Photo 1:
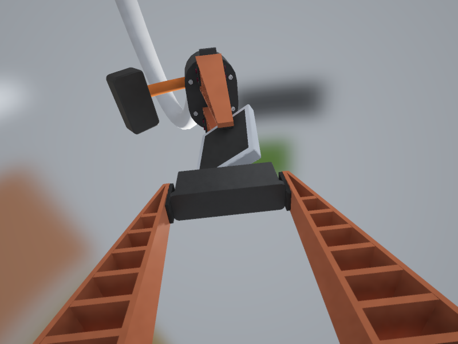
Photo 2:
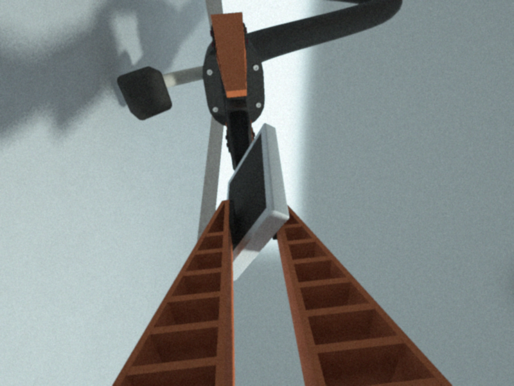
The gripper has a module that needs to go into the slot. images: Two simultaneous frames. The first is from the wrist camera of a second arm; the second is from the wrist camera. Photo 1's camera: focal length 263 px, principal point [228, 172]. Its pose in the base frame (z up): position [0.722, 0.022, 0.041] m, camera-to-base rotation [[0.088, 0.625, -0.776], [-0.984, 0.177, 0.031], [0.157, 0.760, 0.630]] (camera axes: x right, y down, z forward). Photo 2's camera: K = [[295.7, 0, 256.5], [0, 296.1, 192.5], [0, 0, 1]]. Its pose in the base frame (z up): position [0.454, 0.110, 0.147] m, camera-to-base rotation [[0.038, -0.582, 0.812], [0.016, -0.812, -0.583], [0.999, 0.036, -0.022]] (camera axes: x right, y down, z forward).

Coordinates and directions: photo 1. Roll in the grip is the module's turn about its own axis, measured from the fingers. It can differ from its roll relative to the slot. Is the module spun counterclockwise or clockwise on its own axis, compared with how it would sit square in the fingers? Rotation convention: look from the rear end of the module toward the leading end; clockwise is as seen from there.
clockwise
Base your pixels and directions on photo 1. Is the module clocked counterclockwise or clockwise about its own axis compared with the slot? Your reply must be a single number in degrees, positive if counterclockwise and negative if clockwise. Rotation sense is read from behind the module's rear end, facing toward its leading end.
-32
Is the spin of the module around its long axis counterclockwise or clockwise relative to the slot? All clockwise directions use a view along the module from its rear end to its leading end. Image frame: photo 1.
clockwise
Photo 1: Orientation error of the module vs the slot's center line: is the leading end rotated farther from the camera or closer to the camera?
farther
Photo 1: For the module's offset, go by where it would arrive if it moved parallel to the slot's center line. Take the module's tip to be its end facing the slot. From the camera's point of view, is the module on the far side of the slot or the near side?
The far side
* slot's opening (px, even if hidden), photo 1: [225, 176]
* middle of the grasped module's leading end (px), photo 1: [225, 173]
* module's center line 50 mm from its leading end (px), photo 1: [226, 133]
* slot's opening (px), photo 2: [241, 149]
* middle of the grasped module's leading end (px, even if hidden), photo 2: [250, 157]
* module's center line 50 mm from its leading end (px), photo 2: [251, 221]
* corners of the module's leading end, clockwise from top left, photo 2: [264, 122], [275, 128], [237, 186], [228, 182]
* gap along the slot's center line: 10.0 mm
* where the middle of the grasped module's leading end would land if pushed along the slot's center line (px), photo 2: [248, 149]
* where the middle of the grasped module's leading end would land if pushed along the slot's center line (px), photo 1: [226, 182]
